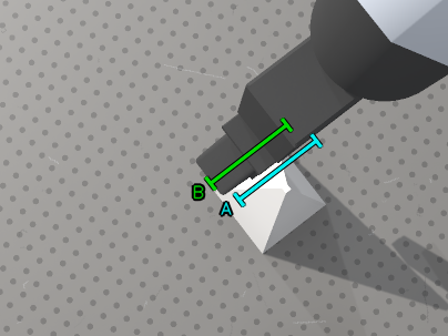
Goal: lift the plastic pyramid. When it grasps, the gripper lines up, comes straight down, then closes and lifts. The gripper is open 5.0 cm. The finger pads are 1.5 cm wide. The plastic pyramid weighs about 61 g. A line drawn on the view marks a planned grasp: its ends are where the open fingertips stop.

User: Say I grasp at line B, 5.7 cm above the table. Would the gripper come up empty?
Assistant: Yes
